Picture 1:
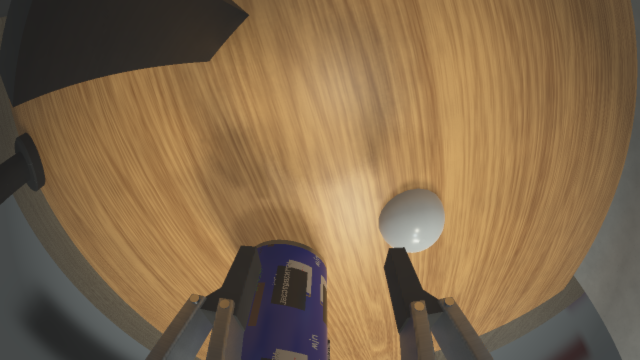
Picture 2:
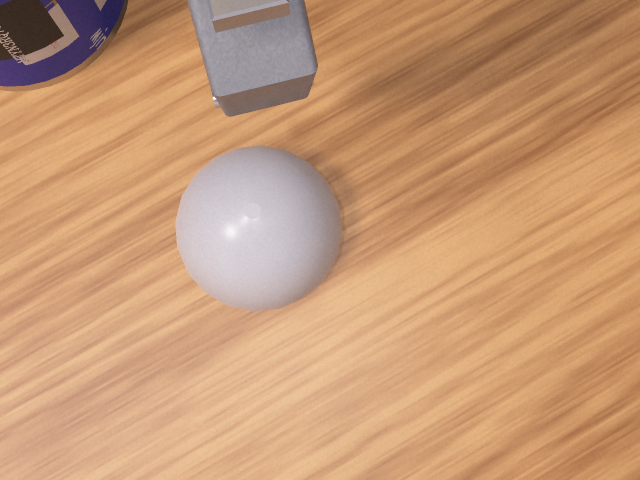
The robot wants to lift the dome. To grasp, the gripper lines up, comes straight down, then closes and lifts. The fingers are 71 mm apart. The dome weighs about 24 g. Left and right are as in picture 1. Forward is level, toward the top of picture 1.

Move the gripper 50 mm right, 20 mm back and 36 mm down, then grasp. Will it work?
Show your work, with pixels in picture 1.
Open fingertips: (343, 240) and (432, 237)
Their height above the table: 14 mm
Way in: a finger hits the dome at (439, 235).
Answer: No

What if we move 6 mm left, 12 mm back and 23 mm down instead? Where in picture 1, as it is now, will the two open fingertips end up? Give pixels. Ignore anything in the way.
(260, 242) and (367, 244)

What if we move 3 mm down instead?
(260, 253) and (385, 254)

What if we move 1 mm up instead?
(258, 258) and (386, 260)

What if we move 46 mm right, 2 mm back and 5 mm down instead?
(341, 255) and (452, 248)

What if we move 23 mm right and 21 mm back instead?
(301, 281) and (413, 278)

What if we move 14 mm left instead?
(236, 255) and (362, 259)

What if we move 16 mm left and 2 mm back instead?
(234, 257) and (357, 262)

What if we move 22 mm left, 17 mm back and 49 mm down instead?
(249, 224) and (340, 226)
